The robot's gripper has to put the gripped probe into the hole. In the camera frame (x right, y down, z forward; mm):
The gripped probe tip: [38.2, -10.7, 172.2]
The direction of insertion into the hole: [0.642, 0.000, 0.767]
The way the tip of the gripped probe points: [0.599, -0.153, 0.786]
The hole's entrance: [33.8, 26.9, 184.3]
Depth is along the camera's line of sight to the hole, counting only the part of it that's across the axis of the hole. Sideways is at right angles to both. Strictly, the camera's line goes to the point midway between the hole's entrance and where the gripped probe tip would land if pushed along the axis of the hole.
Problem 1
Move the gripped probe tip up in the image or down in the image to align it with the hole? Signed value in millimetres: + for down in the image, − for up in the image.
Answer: +36

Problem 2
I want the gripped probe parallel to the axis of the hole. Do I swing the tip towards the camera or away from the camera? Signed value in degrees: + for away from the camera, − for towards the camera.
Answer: -2

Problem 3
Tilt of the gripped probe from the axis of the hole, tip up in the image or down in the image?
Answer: up

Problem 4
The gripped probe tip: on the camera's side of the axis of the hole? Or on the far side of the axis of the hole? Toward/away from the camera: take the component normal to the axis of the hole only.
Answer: camera's side
